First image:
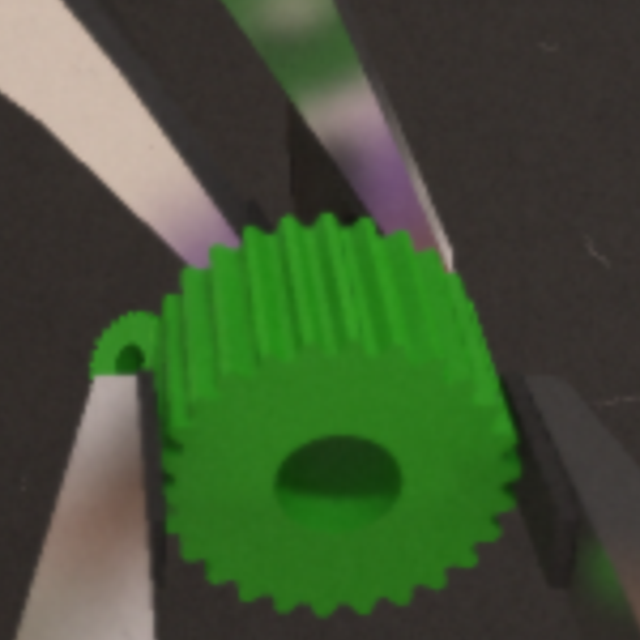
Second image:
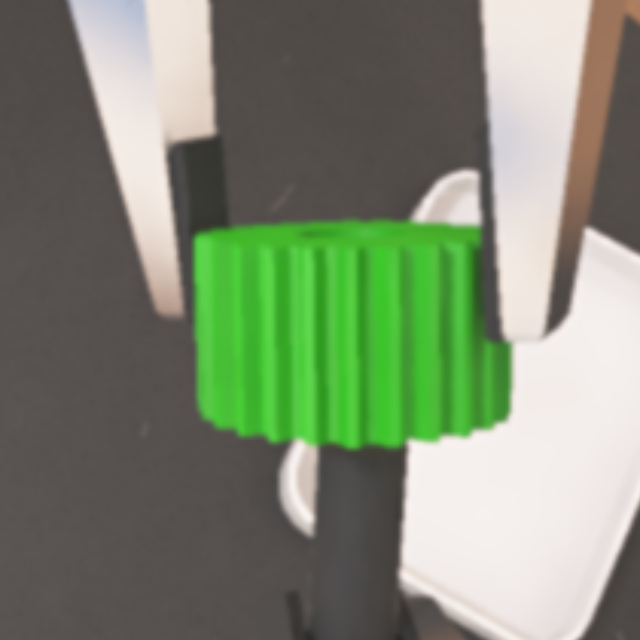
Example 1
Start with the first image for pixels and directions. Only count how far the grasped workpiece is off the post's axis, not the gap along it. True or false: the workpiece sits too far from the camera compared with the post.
False
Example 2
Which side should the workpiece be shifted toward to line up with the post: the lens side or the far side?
the far side
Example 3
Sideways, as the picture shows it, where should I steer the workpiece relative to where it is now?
Further right
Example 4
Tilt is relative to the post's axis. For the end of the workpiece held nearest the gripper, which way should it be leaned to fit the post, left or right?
left
